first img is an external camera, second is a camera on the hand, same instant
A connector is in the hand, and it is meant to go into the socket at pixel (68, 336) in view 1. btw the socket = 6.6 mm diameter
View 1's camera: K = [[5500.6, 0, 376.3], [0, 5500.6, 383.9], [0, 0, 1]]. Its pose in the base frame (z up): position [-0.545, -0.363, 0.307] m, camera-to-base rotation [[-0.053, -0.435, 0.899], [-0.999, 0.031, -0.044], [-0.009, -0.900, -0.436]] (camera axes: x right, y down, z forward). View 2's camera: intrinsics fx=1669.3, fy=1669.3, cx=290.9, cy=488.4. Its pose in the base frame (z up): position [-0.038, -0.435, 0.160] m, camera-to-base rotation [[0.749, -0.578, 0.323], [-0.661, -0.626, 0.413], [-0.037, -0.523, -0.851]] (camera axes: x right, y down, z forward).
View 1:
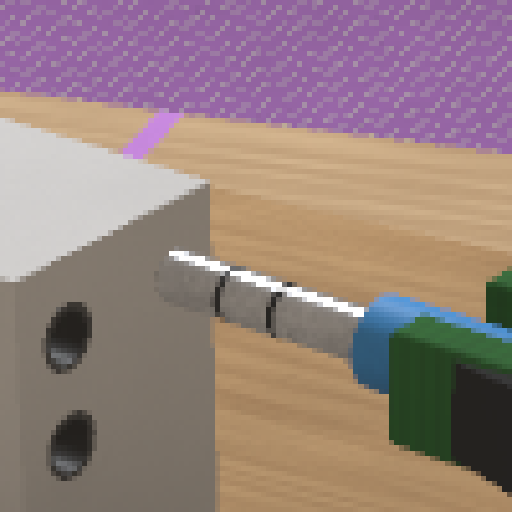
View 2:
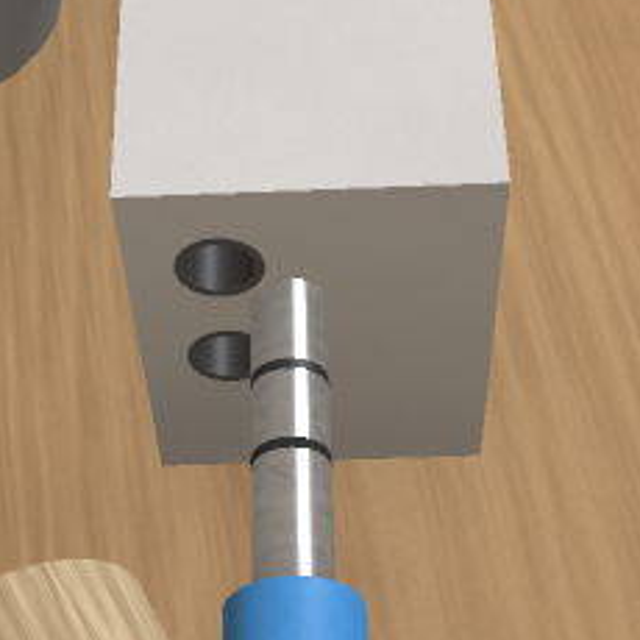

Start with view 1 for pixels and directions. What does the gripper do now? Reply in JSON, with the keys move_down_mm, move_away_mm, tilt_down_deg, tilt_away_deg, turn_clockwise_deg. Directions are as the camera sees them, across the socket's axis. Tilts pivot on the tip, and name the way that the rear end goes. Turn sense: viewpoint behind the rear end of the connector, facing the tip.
{"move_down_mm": 10.3, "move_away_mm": -1.2, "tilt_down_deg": 0, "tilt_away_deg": 0, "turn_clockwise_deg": 0}
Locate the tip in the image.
[168, 273]
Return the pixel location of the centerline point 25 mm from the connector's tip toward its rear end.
[344, 329]
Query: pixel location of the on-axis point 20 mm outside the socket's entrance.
[205, 382]
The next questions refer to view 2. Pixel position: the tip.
[288, 293]
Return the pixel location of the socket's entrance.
[219, 267]
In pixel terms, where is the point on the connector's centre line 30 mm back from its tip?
[294, 610]
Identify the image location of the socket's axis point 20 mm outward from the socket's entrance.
[218, 451]
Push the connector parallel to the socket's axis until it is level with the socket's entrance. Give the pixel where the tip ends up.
[286, 205]
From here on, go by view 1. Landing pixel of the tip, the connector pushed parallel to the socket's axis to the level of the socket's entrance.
[102, 252]
